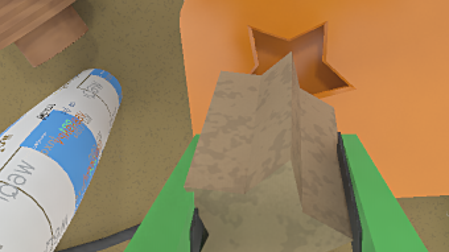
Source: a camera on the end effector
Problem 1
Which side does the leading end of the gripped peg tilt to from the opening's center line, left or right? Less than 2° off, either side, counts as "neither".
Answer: neither
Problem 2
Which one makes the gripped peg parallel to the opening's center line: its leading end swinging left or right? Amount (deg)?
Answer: left, 1.1°
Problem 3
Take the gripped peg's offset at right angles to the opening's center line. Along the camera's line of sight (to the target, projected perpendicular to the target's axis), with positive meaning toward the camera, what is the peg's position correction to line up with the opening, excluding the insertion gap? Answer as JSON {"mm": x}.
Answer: {"mm": 4}
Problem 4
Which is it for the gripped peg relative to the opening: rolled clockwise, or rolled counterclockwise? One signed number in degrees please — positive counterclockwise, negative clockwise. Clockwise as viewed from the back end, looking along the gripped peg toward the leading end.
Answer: 13.3
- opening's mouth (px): x=291, y=74
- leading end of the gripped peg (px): x=271, y=105
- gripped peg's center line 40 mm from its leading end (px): x=262, y=208
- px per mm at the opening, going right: 3.3
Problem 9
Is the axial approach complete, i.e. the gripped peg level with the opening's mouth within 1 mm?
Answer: no
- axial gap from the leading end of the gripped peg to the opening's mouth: 12 mm
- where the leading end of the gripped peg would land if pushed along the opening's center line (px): x=272, y=84
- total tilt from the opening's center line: 1.1°
